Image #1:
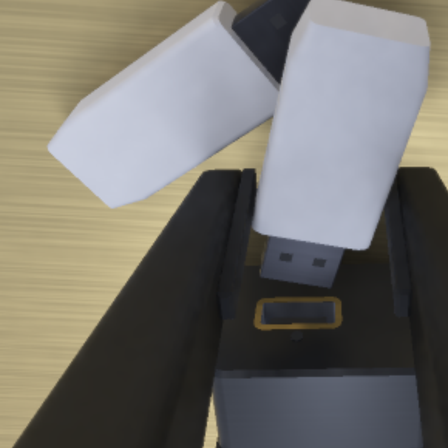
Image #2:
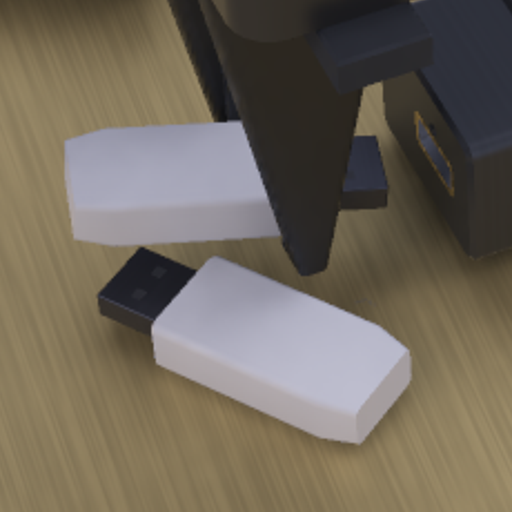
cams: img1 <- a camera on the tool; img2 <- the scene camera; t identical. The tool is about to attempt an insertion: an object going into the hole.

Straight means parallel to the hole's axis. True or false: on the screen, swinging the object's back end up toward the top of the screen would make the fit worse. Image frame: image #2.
True

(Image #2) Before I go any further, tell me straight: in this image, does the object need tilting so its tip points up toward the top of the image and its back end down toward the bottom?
Yes

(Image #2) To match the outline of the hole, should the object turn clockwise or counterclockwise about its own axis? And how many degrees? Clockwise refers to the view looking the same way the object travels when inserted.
0.0°

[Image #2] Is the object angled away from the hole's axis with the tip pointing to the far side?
no
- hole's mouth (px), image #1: (298, 312)
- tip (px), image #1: (296, 272)
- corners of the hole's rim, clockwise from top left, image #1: (263, 302), (335, 301), (335, 323), (260, 324)
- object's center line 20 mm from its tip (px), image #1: (322, 183)
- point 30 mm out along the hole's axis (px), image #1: (290, 164)
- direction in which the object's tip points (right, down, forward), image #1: [-0.23, 0.80, 0.55]
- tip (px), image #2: (381, 171)
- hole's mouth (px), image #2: (434, 153)
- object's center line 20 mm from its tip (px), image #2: (252, 178)
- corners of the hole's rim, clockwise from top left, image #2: (418, 116), (450, 168), (451, 191), (419, 139)
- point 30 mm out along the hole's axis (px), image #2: (254, 213)
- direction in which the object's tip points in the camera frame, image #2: [0.98, -0.06, 0.21]
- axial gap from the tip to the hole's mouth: 8.9 mm
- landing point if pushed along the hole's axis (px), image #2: (434, 153)
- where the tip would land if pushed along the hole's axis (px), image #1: (298, 312)

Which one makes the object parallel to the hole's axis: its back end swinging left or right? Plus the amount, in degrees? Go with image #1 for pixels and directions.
left, 13.0°

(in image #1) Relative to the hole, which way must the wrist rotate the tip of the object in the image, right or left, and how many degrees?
Right, 13.0 degrees
